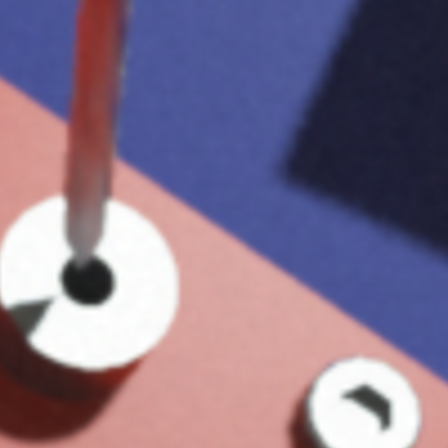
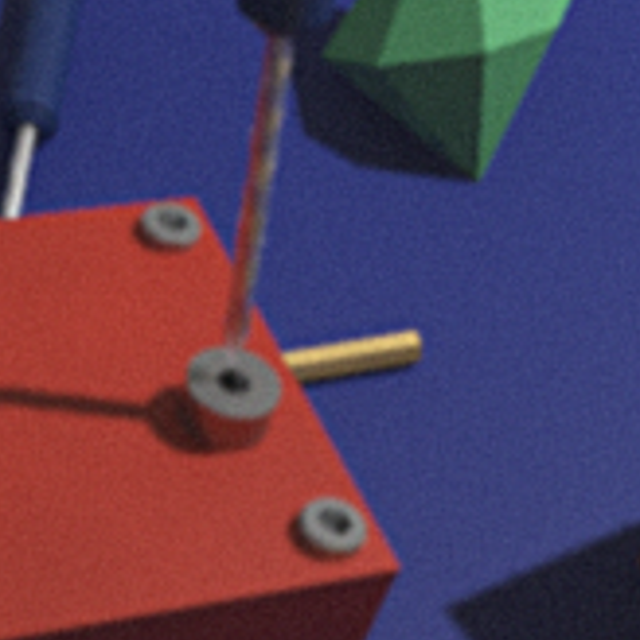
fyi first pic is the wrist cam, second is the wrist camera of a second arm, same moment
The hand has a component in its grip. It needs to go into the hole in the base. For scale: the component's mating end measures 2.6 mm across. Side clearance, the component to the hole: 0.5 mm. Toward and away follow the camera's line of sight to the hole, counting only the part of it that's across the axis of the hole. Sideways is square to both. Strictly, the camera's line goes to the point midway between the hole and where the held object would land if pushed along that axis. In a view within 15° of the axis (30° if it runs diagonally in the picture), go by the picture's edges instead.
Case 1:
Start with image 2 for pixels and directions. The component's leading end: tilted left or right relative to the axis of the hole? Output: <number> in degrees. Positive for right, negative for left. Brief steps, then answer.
Leading end at (231, 365)
30 mm back along its center line: (269, 107)
If it were straight, that would be at (307, 142)
The difference has a component of 47.5 px left
At about 10.88 px/mm, that's 47.5 / 10.88 = 4.4 mm
Its back end leans asin(4.4 / 30) = 8° that way, so its leading end points right
So: 8
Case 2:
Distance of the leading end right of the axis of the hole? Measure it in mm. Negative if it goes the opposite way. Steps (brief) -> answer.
Leading end at (231, 365), hole at (233, 381)
Gap along the axis ≈ 1.8 mm
Pushed straight in, it lands at (227, 377)
Its miss has a component of 7.7 px left
Scale that way ≈ 9.72 px/mm
Offset = 7.7 / 9.72 = 0.8 mm
So: -0.8
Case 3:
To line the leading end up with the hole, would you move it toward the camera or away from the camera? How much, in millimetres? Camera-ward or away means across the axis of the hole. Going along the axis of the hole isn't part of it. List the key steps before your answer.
Image 2: leading end at (231, 365), hole at (233, 381)
Image 1: leading end at (80, 266), hole at (87, 280)
Let g be the gap along the axis, d the offset away from image 2's camera, and s the offset to the right in image 2
s ≈ -0.8 mm
In image 2 it looks 1.5 mm out along the axis: 0.72 g + 0.7 d = 1.5
In image 1 it looks -0.7 mm across the axis (right is positive): -0.77 d + 0.64 s = -0.7
Solving: g = 1.8 mm, d = 0.2 mm
So: 0.2 mm toward
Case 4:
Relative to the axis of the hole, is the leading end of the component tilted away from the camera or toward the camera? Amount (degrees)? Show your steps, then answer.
Leading end at (231, 365)
30 mm back along its center line: (269, 107)
If it were straight, that would be at (307, 142)
The difference has a component of 27.6 px away from the camera
At about 6.52 px/mm, that's 27.6 / 6.52 = 4.2 mm
Its back end leans asin(4.2 / 30) = 8° that way, so its leading end points toward the camera
So: 8° toward
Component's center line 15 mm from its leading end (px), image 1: (93, 123)
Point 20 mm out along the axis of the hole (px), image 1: (182, 119)
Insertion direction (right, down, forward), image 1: [-0.16, 0.24, 0.96]
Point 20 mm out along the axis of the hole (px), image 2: (282, 241)
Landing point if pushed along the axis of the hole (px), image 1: (72, 279)
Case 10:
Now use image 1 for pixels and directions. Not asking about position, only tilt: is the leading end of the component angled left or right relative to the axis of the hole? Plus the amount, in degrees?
12° right
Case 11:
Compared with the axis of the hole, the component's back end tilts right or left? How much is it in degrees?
12° left
